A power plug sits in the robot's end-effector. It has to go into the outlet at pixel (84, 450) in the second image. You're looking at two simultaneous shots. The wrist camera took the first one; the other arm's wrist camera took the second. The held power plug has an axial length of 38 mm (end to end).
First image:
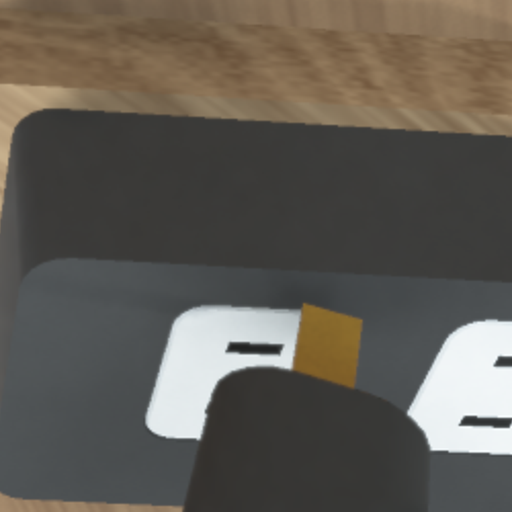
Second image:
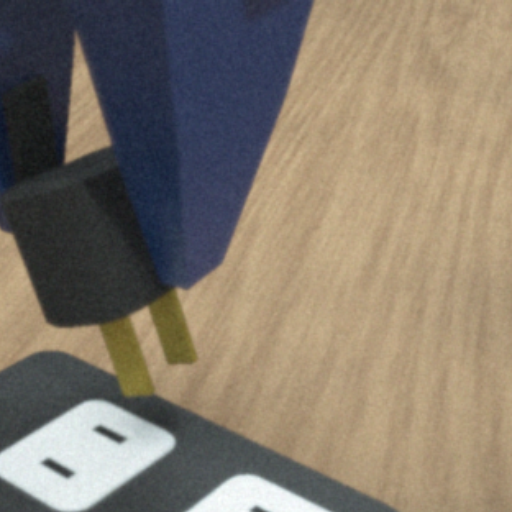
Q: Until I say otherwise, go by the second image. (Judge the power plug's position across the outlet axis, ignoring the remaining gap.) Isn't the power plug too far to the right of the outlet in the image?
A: Yes
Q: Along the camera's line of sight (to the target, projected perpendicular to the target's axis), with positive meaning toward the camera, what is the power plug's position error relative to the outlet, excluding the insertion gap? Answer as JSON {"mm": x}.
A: {"mm": -9.3}
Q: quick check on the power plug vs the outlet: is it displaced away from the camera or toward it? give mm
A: away from the camera, 9.3 mm
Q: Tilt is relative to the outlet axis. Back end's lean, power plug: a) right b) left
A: b
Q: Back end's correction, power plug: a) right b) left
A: a
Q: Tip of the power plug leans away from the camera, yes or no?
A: No
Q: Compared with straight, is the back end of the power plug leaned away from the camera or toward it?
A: Away from the camera
